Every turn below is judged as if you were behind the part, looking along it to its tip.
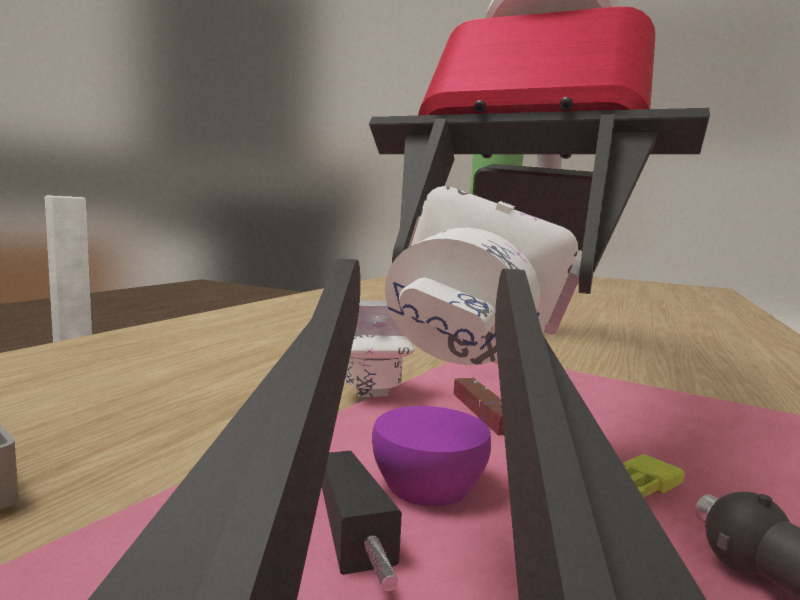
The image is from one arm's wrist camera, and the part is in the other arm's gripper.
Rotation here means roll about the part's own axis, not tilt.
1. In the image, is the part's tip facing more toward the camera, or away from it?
Toward
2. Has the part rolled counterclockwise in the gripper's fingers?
Yes
